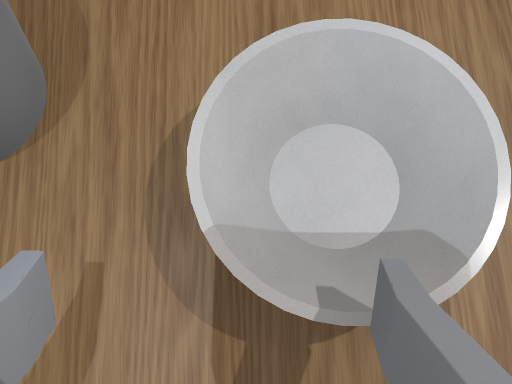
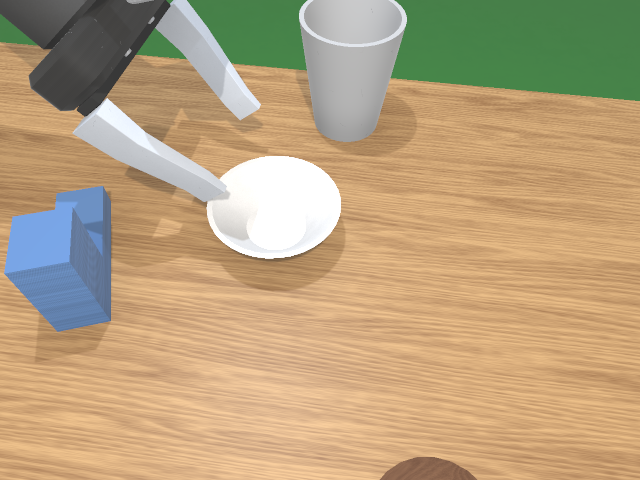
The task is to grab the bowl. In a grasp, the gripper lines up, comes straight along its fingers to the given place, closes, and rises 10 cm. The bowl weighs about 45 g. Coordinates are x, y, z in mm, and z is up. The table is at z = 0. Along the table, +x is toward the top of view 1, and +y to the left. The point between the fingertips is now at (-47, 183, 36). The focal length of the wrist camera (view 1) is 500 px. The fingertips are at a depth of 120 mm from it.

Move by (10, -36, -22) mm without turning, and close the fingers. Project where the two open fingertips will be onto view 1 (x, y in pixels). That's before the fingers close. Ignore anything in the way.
(207, 259) and (477, 265)

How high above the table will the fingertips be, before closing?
14 mm

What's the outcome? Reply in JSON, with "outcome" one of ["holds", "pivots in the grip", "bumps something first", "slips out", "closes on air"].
{"outcome": "slips out"}

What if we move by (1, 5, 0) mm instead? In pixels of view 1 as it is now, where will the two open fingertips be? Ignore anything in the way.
(29, 283) and (354, 290)

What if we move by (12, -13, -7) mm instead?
(114, 244) and (413, 251)
